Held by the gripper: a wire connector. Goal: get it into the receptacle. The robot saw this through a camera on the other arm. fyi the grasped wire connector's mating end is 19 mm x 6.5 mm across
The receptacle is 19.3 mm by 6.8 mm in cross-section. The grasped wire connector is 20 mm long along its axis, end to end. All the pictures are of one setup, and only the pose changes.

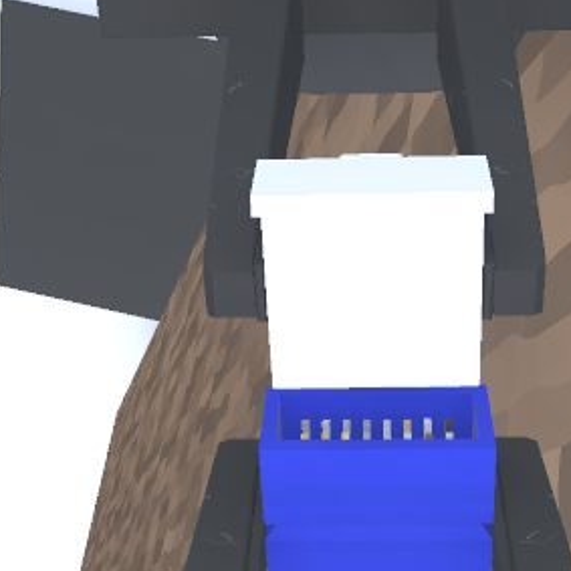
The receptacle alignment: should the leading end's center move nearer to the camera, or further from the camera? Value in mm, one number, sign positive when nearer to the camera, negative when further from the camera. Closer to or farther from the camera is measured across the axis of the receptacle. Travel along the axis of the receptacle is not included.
0.0
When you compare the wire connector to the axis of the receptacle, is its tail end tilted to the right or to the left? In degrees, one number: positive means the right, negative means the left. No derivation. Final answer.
0
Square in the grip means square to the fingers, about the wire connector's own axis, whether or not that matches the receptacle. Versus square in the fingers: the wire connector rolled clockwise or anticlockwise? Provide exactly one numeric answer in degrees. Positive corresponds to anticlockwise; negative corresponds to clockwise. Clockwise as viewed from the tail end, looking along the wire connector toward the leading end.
0
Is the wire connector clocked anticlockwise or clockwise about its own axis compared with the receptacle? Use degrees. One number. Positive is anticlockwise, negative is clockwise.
0
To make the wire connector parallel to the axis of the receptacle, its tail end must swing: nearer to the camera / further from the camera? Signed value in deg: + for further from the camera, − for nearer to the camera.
0
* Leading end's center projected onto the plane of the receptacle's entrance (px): (376, 416)
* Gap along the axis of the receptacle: 5.7 mm

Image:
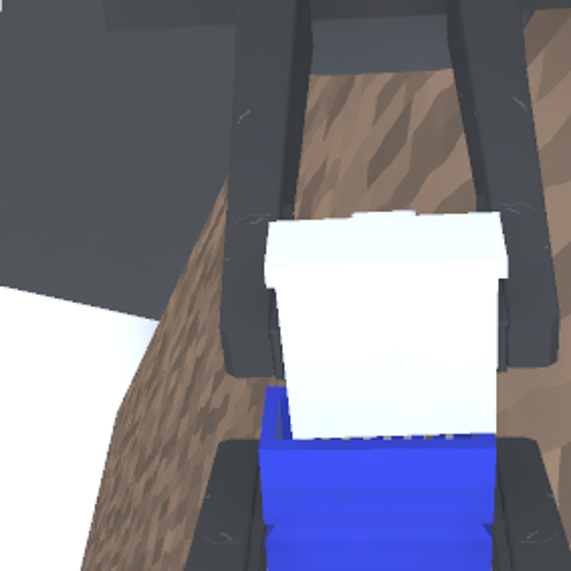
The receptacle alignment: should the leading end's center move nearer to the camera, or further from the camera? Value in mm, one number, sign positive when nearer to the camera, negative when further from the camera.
-0.5
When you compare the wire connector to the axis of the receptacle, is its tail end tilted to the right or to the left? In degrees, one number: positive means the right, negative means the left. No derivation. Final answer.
-2
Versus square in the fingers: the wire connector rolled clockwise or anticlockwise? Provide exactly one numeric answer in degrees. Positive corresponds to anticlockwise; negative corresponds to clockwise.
0
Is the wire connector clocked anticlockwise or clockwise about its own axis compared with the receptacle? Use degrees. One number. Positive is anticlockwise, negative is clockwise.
0
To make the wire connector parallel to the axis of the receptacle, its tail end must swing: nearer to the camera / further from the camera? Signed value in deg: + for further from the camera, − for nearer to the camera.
6
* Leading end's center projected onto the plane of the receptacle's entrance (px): (393, 419)
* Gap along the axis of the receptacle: 0.7 mm

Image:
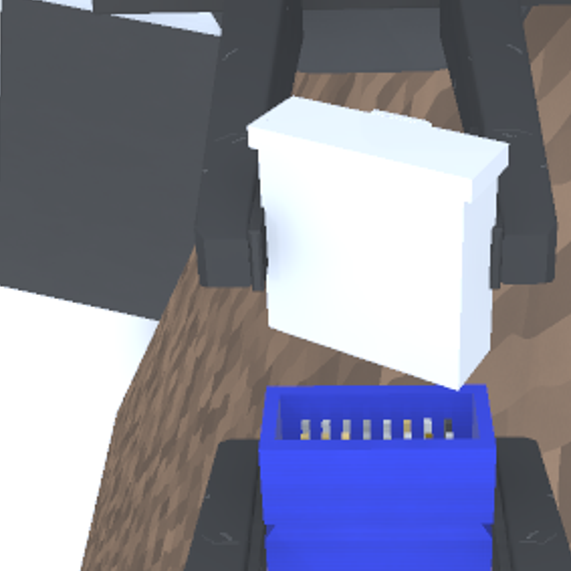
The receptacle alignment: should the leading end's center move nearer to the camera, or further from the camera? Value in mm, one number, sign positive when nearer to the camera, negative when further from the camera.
-3.6
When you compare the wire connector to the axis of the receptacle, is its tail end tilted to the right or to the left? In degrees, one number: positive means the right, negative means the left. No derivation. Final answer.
0
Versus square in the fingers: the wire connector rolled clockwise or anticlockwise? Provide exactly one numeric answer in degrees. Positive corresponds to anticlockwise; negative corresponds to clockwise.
-30
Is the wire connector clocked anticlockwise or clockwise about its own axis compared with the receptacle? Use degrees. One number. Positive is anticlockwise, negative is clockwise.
-30
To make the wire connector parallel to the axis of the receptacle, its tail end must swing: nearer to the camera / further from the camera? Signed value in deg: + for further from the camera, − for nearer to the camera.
1
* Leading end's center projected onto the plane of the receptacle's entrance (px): (378, 441)
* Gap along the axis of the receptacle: 11.4 mm

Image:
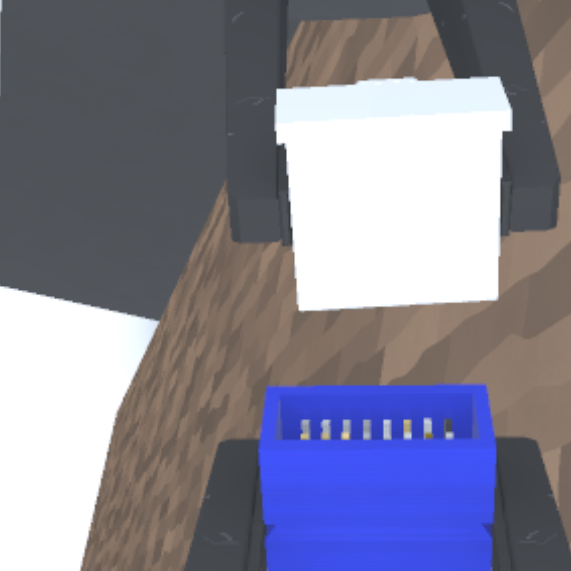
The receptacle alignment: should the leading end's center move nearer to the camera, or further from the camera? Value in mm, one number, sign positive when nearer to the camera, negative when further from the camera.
6.4
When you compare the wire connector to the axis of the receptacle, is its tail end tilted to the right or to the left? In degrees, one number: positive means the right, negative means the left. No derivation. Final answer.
-1
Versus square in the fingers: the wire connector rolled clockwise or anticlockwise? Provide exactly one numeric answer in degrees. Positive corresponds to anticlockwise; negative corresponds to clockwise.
0
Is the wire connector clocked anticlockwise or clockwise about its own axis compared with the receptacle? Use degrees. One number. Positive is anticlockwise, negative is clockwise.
3
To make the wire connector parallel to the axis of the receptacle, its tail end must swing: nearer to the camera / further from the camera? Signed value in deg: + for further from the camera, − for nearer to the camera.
3
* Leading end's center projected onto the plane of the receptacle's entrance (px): (396, 375)
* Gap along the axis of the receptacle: 10.6 mm

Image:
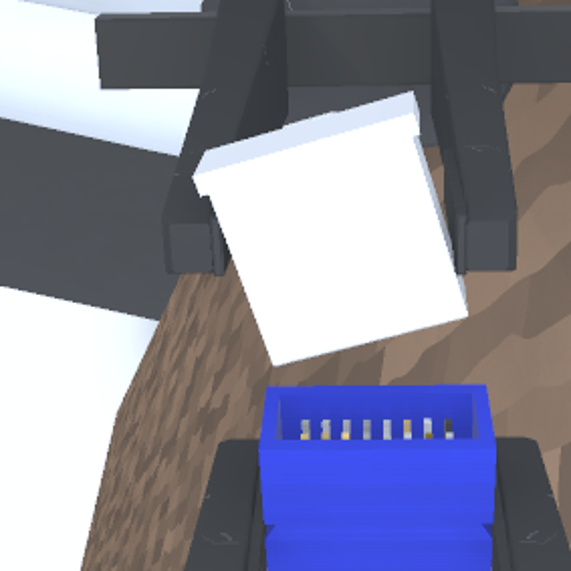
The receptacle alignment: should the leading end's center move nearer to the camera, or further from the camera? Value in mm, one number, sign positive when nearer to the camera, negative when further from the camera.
2.8
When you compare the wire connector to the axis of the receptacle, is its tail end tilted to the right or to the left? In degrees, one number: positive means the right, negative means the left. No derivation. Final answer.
-16
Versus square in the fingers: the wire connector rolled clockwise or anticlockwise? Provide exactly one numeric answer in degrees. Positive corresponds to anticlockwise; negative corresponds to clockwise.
-1
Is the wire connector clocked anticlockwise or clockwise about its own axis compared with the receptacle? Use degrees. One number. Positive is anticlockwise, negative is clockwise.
-1
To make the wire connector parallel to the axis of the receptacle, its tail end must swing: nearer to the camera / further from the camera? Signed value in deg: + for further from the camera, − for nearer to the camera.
-7
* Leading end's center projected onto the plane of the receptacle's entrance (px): (372, 397)
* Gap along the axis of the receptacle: 8.4 mm

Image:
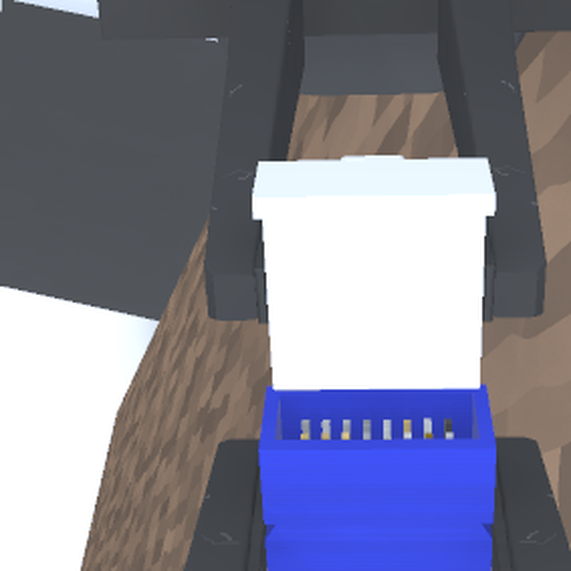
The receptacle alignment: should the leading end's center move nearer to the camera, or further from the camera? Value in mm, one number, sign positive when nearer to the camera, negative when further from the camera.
0.0
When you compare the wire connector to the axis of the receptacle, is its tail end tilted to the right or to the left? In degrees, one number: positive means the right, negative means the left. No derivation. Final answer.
0
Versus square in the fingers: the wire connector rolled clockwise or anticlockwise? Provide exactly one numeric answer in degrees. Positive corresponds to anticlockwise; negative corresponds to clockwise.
0
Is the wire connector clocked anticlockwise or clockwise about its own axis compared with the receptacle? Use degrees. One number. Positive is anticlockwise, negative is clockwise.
0
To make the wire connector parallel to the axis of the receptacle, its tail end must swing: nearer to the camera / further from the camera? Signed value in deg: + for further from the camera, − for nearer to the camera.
0
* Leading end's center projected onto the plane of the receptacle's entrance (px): (376, 416)
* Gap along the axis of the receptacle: 5.5 mm

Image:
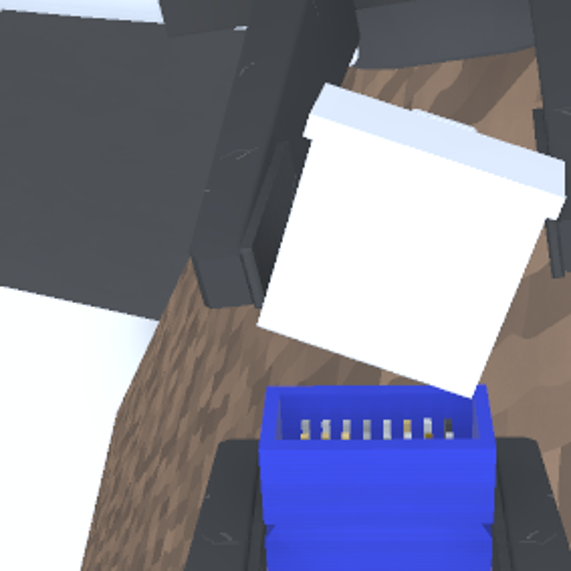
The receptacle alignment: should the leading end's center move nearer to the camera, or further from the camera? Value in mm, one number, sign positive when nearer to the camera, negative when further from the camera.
-6.4
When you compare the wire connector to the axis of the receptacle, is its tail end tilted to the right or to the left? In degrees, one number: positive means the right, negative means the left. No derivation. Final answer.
17
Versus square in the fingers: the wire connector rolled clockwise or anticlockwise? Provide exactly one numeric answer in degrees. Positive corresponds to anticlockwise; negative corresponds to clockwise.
-3
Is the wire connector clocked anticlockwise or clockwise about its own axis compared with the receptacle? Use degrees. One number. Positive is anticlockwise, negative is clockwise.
-9
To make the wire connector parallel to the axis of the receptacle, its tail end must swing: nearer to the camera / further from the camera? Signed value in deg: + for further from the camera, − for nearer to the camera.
0
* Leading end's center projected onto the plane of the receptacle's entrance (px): (370, 460)
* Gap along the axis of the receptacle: 13.0 mm
